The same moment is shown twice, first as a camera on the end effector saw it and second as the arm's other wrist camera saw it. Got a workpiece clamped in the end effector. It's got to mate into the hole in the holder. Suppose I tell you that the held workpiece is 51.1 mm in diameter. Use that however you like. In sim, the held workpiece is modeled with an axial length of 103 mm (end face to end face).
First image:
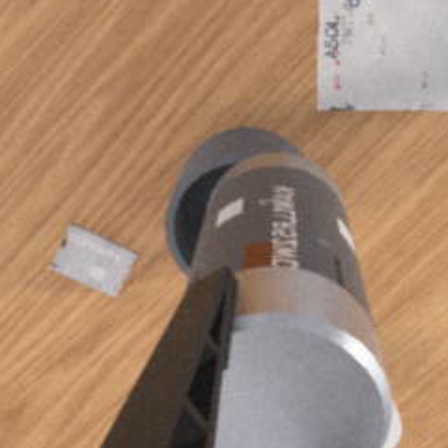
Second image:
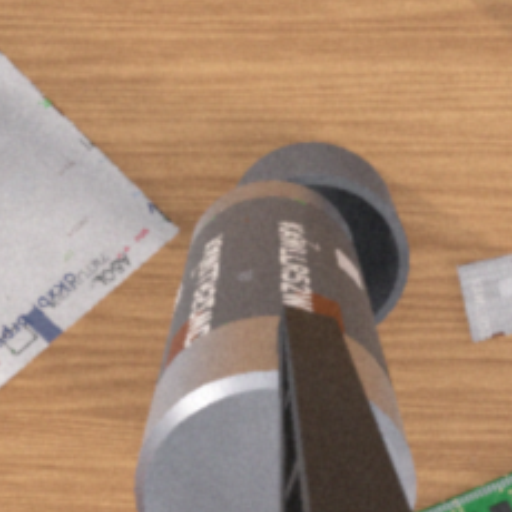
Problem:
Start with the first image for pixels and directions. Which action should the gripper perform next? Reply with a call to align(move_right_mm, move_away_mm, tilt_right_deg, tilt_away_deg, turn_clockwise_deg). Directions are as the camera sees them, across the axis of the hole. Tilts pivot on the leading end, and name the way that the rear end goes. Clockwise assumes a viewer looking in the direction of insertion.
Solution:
align(-12.1, 7.4, 1, -1, 0)
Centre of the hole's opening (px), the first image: [244, 229]
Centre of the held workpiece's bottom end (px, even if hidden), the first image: [276, 215]
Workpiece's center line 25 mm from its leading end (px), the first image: [276, 247]
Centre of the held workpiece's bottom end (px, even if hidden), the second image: [271, 255]
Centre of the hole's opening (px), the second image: [314, 264]
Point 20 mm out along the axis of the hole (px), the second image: [316, 293]
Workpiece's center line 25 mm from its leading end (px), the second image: [272, 293]
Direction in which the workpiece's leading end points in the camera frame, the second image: [0.00, -0.29, 0.96]
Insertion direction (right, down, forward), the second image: [0.03, -0.29, 0.96]
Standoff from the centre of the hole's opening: 3.2 mm
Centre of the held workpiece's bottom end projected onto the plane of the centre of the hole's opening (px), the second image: [272, 251]
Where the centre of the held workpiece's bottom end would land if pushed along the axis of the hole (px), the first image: [276, 211]
